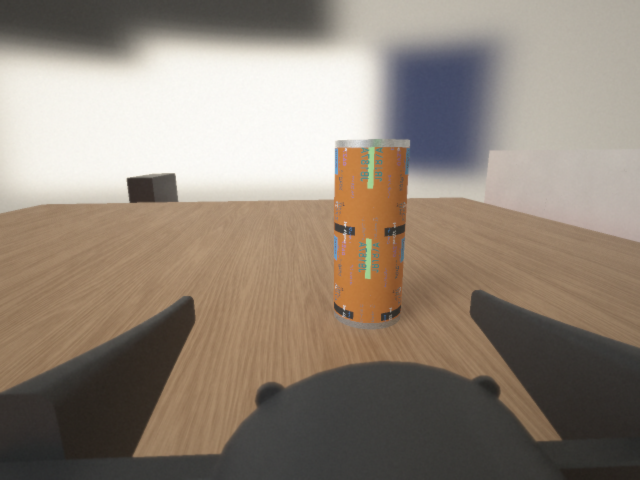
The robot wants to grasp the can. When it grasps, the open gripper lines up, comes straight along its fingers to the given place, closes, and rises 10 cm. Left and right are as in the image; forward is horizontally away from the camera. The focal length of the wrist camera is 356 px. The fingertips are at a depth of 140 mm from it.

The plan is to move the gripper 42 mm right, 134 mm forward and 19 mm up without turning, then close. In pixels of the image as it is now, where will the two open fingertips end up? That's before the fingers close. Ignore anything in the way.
(310, 208) and (455, 206)

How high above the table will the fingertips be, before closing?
86 mm

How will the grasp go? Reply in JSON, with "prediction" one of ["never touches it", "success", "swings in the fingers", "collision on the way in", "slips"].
{"prediction": "success"}

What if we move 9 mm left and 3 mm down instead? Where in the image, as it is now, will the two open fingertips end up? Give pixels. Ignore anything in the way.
(171, 317) and (446, 310)

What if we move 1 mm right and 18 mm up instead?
(192, 264) and (476, 260)

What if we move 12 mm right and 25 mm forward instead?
(240, 286) and (475, 281)

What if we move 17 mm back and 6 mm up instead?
(176, 314) and (491, 306)

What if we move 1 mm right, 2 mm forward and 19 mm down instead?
(203, 351) and (467, 344)

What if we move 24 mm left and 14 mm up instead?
(126, 274) and (411, 269)

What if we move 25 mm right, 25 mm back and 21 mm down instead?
(250, 399) and (566, 388)

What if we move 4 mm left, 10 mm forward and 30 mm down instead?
(200, 363) and (447, 356)
